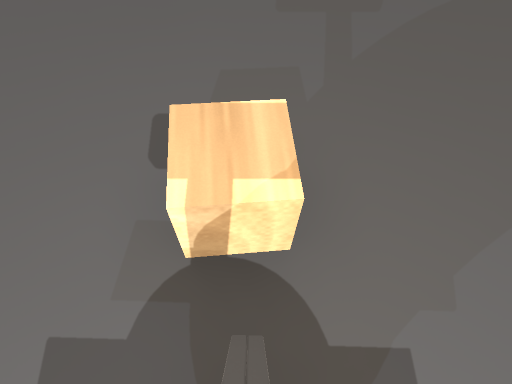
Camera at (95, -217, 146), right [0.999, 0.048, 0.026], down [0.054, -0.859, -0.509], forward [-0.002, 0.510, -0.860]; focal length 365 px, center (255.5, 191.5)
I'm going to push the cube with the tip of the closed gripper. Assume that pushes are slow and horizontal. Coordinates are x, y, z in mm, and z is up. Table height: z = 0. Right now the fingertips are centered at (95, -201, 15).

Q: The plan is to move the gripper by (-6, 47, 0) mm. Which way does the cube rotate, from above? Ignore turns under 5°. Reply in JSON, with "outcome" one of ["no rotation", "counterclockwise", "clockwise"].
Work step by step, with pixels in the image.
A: The push goes from (246, 352) to (237, 223).
In the image, it goes mostly up.
The center of mass is at (233, 181). Projected to the push's height, it's at (234, 190).
The push's line passes through the center of mass.
Pushing up, through the center of mass, slides it with almost no turn.
Answer: {"outcome": "no rotation"}
